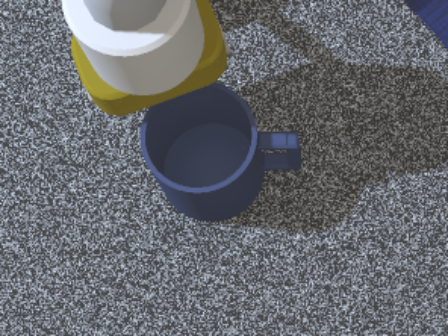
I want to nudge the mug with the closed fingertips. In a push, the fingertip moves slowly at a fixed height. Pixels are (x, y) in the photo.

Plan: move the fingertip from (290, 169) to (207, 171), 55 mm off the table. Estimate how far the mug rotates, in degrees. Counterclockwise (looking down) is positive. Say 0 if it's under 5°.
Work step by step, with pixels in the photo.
In the photo, it goes mostly left.
The center of mass is at (215, 156). Projected to the push's height, it's at (213, 150).
The push's line passes below the center of mass.
Pushing left, below the center of mass, turns it clockwise.
Answer: -27
